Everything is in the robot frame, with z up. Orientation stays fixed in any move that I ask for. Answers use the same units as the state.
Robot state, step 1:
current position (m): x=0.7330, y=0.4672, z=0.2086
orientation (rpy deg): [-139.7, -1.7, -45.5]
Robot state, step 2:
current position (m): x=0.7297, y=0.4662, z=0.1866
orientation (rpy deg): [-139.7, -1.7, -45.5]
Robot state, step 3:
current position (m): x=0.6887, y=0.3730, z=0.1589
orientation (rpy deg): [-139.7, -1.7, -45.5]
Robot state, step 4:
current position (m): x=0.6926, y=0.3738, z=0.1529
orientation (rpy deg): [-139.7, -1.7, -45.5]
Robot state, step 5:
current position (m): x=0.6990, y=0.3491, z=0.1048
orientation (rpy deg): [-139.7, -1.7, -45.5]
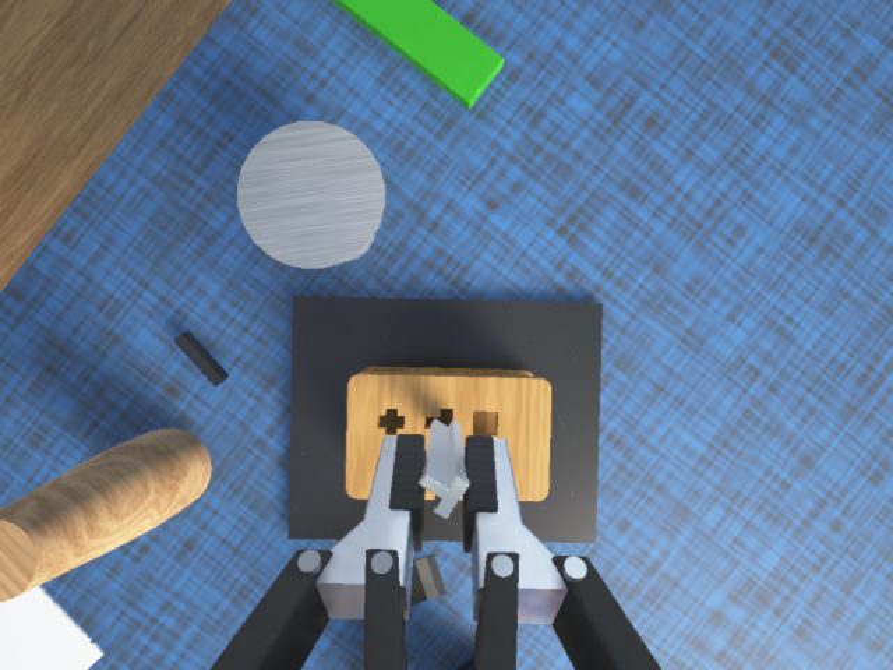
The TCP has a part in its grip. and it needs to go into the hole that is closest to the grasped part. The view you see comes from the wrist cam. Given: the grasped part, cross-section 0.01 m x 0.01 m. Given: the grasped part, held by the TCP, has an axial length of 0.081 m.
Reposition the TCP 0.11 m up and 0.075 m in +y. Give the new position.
x=0.6990, y=0.4241, z=0.2148
